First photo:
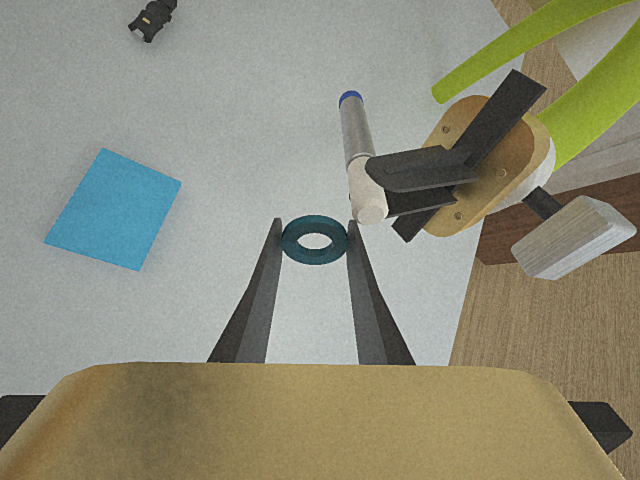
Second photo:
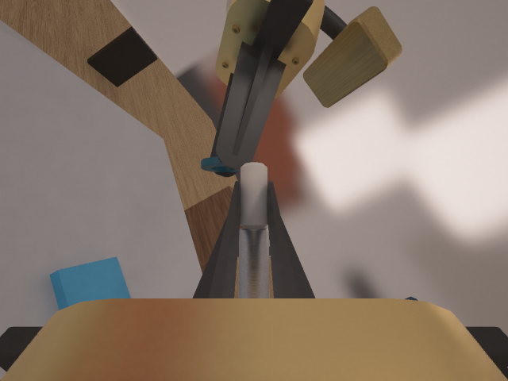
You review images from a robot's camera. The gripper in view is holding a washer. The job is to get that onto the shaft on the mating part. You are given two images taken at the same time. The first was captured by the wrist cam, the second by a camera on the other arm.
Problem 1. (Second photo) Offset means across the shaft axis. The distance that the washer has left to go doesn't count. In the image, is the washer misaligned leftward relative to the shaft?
Yes
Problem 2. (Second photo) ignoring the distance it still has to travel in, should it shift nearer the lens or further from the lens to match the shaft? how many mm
nearer the lens, 19 mm
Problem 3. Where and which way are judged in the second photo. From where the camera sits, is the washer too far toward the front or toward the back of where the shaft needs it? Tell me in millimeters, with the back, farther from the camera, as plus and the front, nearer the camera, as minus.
+19 mm
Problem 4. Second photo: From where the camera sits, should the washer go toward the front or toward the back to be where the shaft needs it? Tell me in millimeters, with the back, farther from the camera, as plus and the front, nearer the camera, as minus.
-19 mm
